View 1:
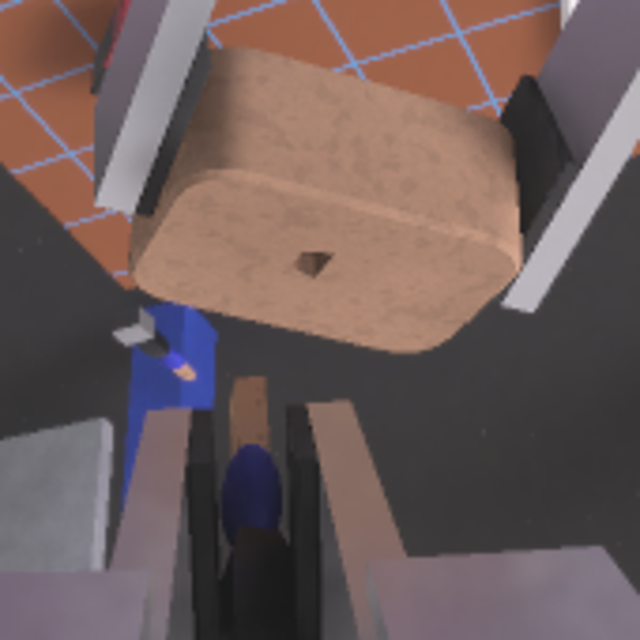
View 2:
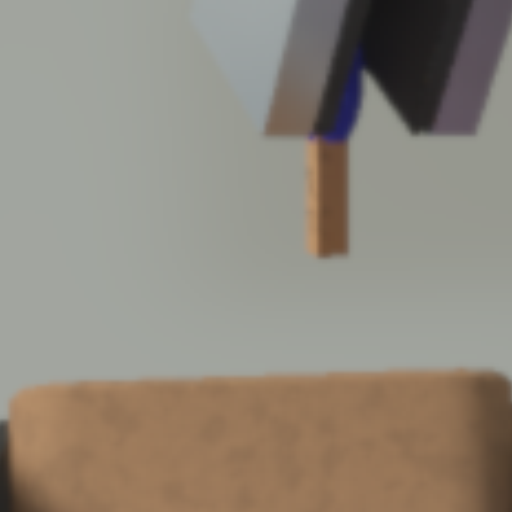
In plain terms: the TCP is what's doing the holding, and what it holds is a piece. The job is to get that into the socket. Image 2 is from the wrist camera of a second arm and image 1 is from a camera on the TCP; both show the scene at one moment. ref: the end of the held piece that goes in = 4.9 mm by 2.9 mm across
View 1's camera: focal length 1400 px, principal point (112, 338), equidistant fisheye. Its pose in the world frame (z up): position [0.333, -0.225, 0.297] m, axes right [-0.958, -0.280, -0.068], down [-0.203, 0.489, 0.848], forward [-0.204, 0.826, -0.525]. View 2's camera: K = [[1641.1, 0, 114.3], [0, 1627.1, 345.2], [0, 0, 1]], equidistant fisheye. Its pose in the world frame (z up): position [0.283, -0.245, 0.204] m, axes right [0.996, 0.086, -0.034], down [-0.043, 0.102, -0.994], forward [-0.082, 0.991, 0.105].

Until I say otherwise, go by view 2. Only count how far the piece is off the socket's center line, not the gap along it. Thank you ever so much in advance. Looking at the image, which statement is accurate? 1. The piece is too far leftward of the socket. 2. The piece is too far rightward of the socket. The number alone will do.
2
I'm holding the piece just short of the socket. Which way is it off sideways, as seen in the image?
Right.
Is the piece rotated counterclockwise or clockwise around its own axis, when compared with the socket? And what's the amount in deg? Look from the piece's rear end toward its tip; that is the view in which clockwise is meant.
Hard to tell from this view: somewhere between 11 degrees clockwise and 19 degrees counterclockwise. I'd look again from closer, or from another side.
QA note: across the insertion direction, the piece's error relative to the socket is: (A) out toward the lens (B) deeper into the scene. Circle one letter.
B
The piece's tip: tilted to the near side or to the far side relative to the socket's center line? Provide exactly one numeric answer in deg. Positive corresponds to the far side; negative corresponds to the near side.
19
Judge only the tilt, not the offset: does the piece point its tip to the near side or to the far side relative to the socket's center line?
Far side
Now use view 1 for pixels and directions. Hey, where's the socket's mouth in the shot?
(310, 262)
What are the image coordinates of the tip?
(246, 390)
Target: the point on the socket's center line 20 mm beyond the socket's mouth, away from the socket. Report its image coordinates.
(305, 438)
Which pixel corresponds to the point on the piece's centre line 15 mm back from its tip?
(251, 502)
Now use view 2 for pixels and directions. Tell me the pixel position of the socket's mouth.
(287, 394)
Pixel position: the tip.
(328, 254)
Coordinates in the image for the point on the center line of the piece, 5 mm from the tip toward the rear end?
(328, 195)
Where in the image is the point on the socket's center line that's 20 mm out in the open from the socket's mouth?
(276, 152)
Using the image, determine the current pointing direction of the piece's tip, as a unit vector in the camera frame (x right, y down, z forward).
[0.01, 0.99, 0.16]
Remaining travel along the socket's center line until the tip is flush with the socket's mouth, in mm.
13 mm
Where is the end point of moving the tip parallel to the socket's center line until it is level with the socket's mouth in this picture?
(335, 403)
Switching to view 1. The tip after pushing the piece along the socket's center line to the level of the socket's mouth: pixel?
(251, 283)
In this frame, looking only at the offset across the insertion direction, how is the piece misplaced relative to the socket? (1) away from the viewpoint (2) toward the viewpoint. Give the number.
1
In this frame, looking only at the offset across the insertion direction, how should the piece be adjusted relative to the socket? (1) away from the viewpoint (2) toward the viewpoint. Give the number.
2
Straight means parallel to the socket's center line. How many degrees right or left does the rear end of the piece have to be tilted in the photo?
5° left.
